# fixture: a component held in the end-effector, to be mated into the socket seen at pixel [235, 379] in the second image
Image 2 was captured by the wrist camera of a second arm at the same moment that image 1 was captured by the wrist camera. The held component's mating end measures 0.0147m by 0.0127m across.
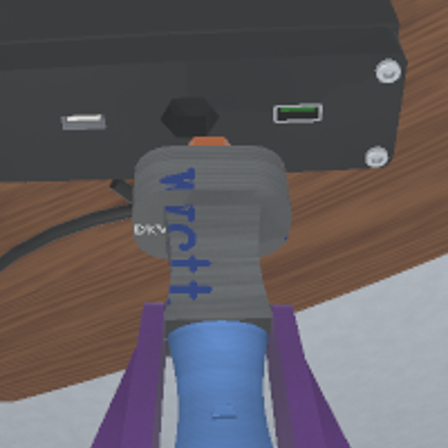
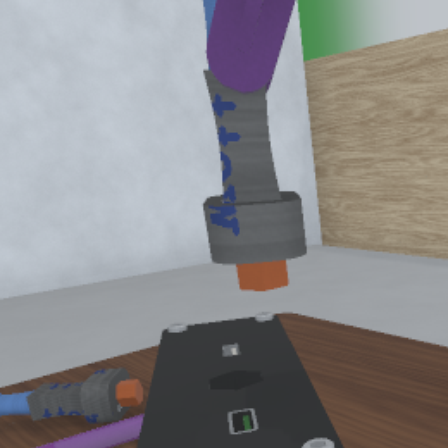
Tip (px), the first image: (208, 155)
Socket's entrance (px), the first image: (189, 118)
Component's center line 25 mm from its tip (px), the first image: (212, 232)
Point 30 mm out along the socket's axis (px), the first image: (188, 194)
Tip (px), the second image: (264, 285)
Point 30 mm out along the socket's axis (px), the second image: (219, 277)
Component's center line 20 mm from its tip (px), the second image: (254, 210)
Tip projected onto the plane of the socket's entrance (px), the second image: (277, 380)
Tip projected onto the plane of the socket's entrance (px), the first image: (208, 86)
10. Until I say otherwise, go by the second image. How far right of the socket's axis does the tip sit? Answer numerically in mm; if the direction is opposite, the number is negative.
11.3
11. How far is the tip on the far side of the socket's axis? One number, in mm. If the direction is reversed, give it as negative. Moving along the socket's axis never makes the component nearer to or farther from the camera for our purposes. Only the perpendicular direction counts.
-5.4
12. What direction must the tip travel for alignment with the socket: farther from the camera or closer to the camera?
Farther
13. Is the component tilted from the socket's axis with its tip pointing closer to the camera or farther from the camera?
Farther
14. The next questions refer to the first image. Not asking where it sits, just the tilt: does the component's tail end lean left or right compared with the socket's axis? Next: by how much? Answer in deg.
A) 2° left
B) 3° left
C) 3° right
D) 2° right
D
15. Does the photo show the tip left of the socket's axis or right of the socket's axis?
Right
